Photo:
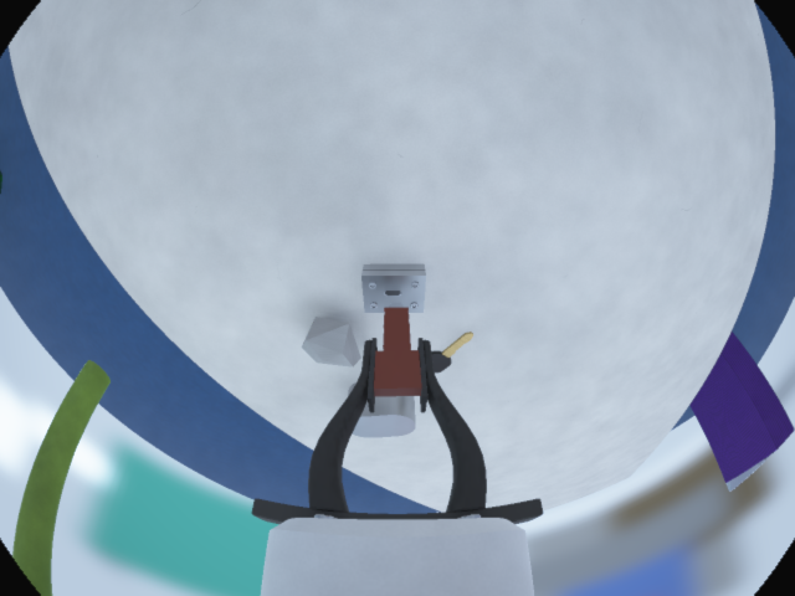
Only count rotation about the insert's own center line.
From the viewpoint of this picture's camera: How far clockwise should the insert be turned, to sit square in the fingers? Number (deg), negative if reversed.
0

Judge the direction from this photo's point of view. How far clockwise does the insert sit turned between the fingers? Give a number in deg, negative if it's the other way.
0

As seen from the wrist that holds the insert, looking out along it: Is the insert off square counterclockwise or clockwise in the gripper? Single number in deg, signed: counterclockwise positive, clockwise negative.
0
